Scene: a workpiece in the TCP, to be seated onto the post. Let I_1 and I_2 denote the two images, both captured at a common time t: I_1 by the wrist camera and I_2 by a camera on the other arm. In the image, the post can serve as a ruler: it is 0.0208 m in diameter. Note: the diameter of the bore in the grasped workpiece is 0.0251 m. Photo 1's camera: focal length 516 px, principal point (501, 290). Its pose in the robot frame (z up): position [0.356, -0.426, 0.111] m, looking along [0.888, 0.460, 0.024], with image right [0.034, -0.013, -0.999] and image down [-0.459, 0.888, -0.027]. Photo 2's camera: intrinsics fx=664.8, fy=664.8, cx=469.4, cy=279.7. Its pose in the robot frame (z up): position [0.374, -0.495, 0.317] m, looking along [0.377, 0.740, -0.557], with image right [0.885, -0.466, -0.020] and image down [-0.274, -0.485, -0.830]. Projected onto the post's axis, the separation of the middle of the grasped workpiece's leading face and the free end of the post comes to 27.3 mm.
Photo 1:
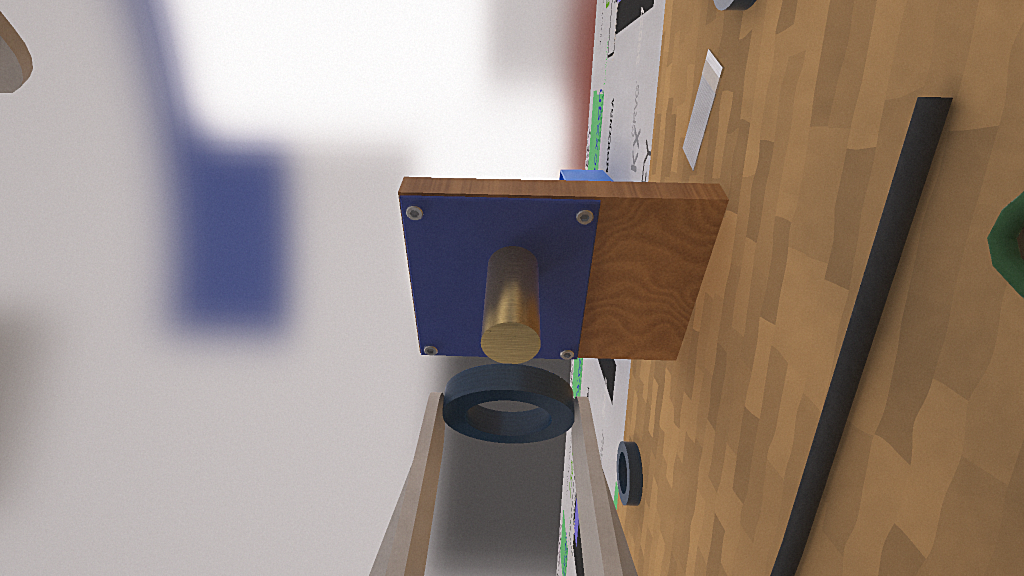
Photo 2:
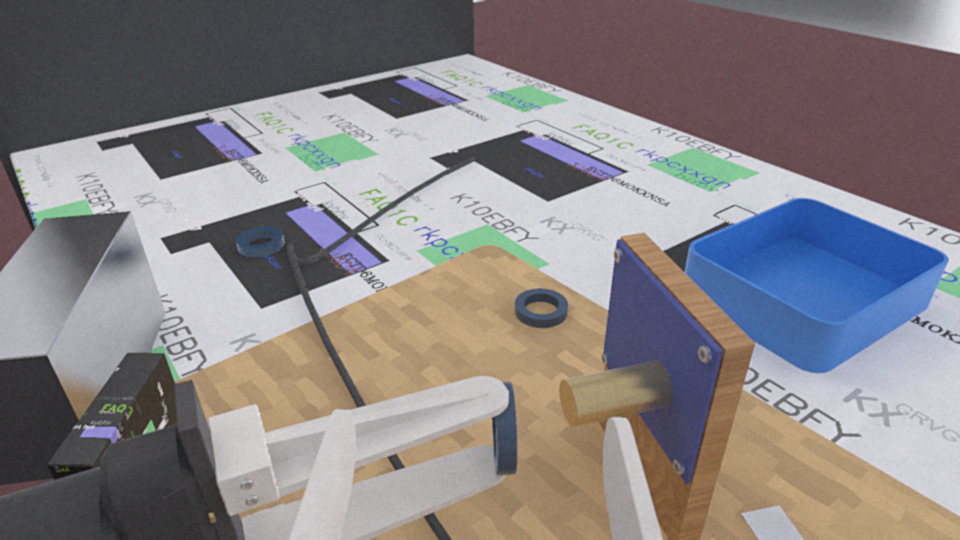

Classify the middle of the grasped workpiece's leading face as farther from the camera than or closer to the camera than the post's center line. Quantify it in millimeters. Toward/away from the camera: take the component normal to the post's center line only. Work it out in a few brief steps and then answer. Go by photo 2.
Photo 2: leading end at (513, 427), post at (568, 403)
Photo 1: leading end at (509, 394), post at (510, 343)
Let g be the gap along the axis, d the offset away from photo 2's camera, and s the offset downward in photo 2
s ≈ 4.9 mm
In photo 2 it looks 24.5 mm out along the axis: 0.95 g + 0.31 d = 24.5
In photo 1 it looks 0.0 mm across the axis (right is positive): 0.74 d + 0.67 s = 0.0
Solving: g = 27.2 mm, d = -4.4 mm
So: Closer, 4.4 mm

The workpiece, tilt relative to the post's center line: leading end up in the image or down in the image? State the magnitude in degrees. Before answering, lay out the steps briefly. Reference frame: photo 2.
Leading end at (513, 427)
10 mm back along its center line: (489, 428)
If it were straight, that would be at (490, 432)
The difference has a component of 4.3 px up in the image
At about 2.48 px/mm, that's 4.3 / 2.48 = 1.7 mm
Its back end leans asin(1.7 / 10) = 10° that way, so its leading end points down in the image
So: Down, 10 degrees

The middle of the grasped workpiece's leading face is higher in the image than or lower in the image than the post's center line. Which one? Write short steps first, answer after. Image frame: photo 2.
Leading end at (513, 427), post at (568, 403)
Gap along the axis ≈ 27.3 mm
Pushed straight on, it lands at (574, 414)
Its miss has a component of 11.8 px down in the image
Scale that way ≈ 2.39 px/mm
Offset = 11.8 / 2.39 = 4.9 mm
So: Lower

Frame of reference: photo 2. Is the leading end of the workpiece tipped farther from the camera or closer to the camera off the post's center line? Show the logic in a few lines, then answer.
If it were straight, the workpiece would be seen about 77° from end-on
It's seen about 85° from end-on
Its back end leans 85 - 77 = 8° farther from the camera, so its leading end points closer to the camera
So: Closer
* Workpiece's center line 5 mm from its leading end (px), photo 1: (508, 410)
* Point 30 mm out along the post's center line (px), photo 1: (508, 415)
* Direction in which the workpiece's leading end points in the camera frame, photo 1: [0.04, -0.80, 0.60]
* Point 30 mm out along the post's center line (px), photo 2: (501, 417)
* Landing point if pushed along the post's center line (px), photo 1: (510, 330)
